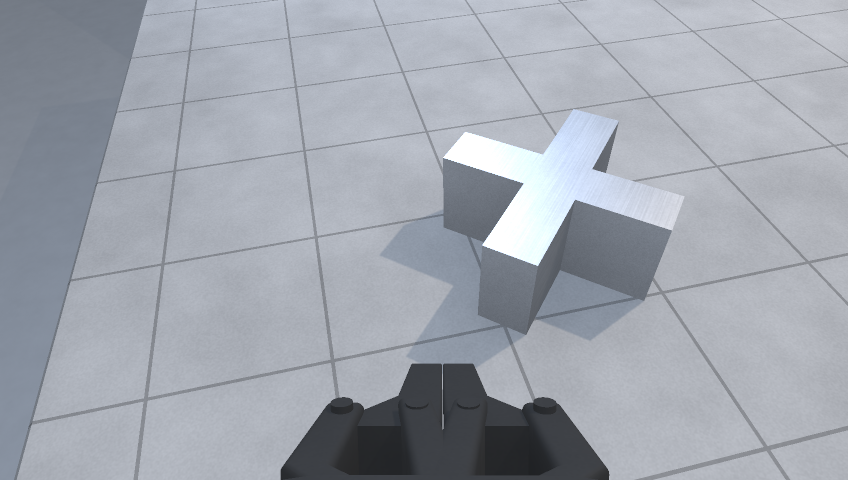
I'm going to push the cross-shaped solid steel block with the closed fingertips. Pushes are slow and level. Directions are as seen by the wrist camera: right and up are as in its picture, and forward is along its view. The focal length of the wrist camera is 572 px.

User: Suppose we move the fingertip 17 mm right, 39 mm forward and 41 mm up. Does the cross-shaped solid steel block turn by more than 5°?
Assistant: Yes.

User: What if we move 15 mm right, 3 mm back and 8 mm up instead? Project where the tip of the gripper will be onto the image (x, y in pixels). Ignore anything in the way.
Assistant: (505, 370)

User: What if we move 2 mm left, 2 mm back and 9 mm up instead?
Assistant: (435, 362)
